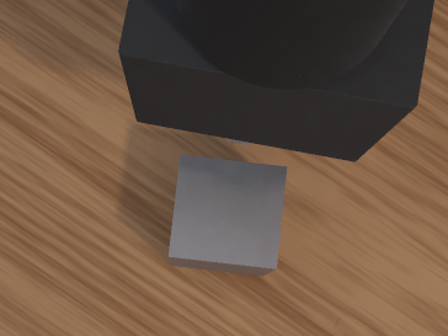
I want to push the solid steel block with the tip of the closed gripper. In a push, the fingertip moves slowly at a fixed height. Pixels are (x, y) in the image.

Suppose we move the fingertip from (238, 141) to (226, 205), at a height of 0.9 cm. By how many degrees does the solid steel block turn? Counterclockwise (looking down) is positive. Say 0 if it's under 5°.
0
